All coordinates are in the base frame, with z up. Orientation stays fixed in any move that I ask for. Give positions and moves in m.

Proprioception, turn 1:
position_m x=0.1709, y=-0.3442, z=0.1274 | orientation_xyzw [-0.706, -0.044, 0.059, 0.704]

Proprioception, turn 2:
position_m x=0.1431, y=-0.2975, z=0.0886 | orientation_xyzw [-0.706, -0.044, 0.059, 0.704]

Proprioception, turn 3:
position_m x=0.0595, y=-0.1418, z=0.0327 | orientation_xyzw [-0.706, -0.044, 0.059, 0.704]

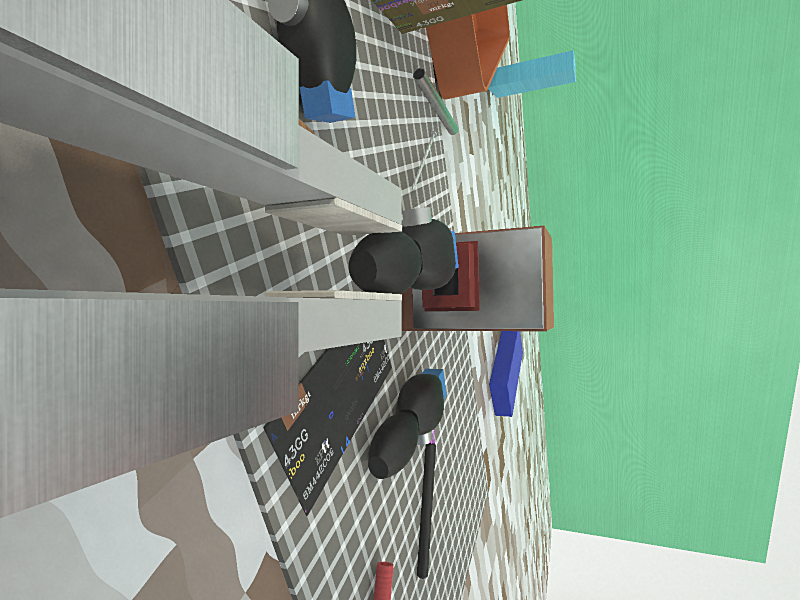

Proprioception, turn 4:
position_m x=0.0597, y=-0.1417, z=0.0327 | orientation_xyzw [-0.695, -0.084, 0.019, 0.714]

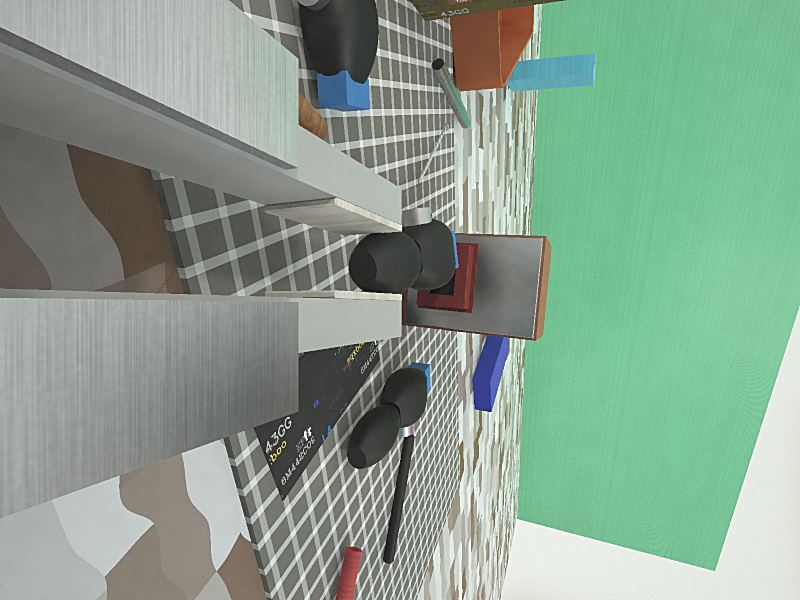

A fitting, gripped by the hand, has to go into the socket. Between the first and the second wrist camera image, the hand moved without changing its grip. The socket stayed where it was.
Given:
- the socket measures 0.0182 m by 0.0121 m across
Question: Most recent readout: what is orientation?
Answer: [-0.695, -0.084, 0.019, 0.714]
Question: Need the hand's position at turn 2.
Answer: x=0.1431, y=-0.2975, z=0.0886
